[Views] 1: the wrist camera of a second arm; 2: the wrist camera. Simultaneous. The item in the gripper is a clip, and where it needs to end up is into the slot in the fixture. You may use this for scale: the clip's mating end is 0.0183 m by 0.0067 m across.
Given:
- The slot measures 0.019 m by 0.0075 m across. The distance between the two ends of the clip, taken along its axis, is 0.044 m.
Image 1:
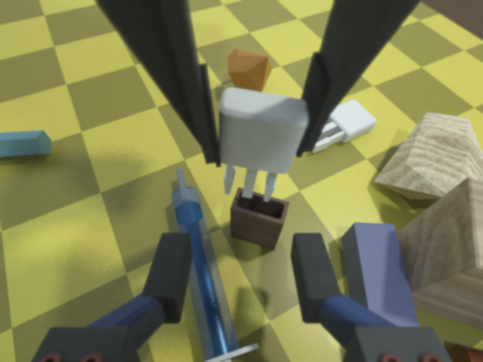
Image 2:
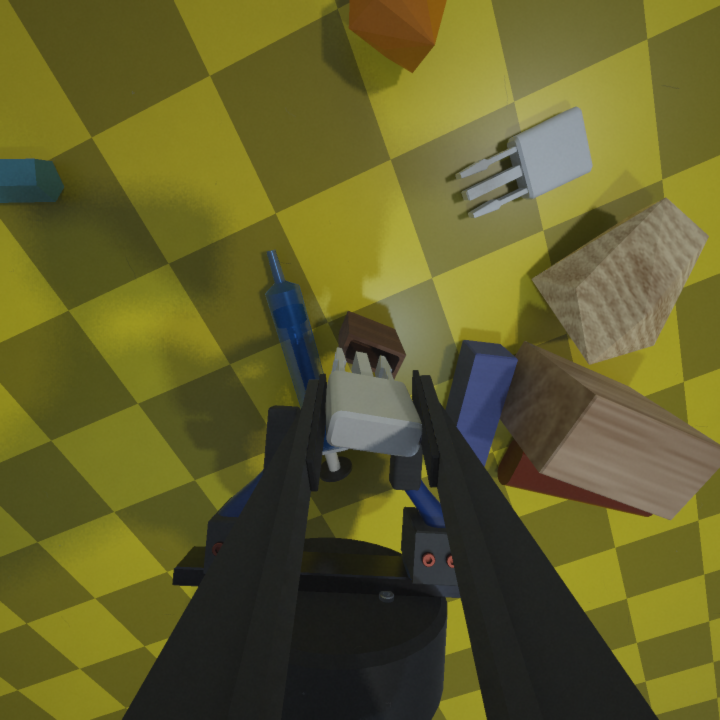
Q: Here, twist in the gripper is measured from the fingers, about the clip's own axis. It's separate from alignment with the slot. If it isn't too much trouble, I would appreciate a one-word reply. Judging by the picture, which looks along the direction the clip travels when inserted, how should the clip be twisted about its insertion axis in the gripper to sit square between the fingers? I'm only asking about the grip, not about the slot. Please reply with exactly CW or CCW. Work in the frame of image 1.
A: CCW
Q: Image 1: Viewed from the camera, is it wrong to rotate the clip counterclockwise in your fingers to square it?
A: No
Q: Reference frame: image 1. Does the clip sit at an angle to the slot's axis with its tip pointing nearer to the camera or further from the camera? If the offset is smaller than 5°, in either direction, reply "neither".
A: neither
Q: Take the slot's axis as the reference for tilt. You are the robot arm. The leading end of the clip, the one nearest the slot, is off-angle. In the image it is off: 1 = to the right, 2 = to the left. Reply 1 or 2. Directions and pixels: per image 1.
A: 2
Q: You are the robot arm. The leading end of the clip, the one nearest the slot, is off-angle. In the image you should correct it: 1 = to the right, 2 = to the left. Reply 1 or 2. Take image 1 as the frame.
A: 1
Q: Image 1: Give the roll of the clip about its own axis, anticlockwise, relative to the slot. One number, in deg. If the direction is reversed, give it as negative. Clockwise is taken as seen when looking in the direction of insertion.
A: 9
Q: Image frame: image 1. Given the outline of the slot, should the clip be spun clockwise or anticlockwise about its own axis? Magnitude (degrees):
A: 9° clockwise
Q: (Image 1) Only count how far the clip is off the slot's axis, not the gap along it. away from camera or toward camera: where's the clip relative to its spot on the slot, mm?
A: away from camera, 1 mm
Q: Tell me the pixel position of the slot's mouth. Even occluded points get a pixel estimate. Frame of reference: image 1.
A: (260, 205)
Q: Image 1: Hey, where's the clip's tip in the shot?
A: (247, 190)
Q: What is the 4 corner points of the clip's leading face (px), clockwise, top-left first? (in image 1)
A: (227, 179), (270, 186), (268, 201), (224, 194)
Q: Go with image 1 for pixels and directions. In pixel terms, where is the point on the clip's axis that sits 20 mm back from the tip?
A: (253, 159)
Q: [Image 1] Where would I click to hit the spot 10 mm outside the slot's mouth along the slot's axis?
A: (262, 192)
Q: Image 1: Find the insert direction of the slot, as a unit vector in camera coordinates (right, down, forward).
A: [-0.03, 0.53, 0.85]
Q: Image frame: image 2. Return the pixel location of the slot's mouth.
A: (372, 357)
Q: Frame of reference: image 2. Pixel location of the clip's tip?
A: (358, 361)
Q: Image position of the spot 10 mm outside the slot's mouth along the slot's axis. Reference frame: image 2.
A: (374, 368)
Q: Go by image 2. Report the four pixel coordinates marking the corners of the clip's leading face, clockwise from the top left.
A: (336, 347), (385, 356), (379, 374), (332, 365)
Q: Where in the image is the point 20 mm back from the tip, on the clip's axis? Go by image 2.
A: (365, 388)
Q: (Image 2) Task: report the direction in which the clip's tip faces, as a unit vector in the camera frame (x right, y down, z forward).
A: [-0.10, -0.39, 0.91]
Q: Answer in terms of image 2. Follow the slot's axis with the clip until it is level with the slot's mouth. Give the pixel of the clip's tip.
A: (357, 351)
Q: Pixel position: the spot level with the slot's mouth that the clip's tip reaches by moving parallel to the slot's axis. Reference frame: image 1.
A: (246, 201)
